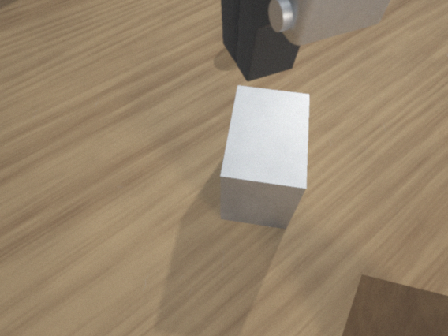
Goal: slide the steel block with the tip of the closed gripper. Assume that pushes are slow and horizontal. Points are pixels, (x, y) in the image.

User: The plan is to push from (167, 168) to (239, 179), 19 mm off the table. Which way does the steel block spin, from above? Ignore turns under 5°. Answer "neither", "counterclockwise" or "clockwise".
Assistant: counterclockwise
